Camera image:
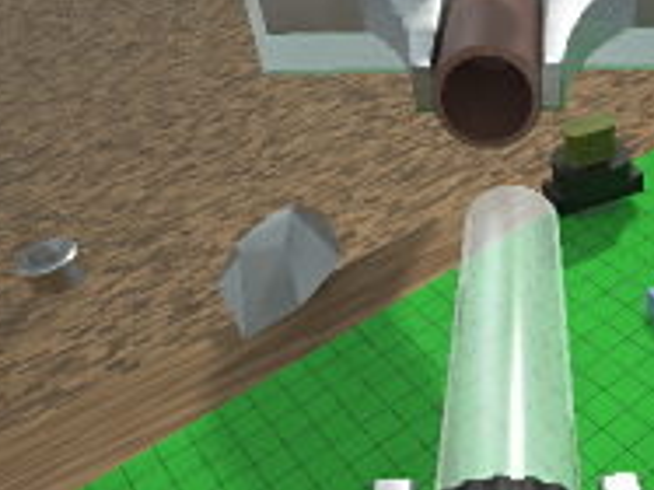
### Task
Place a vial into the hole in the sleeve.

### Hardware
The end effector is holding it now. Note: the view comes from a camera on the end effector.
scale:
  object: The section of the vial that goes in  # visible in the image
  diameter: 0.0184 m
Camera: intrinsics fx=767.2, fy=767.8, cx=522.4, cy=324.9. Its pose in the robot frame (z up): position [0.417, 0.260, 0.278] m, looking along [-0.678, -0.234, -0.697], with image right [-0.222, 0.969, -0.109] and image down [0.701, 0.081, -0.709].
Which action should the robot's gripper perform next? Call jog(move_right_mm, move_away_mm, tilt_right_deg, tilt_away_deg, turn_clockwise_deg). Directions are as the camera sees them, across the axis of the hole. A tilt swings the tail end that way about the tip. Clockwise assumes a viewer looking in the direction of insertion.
jog(-6.9, -14.6, -1, 5, 0)

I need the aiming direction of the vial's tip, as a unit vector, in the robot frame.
[-0.96, -0.24, -0.13]

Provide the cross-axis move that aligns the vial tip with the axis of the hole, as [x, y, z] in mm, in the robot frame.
[0.2, -4.0, 15.6]

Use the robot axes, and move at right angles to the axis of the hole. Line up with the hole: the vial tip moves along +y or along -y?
-y
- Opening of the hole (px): [487, 100]
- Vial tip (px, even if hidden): [511, 224]
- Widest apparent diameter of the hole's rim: 92 px
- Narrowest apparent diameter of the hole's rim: 85 px
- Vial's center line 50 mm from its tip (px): [509, 396]
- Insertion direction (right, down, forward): [0.02, -0.67, 0.74]
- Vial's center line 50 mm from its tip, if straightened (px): [503, 417]
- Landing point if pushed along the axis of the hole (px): [514, 165]
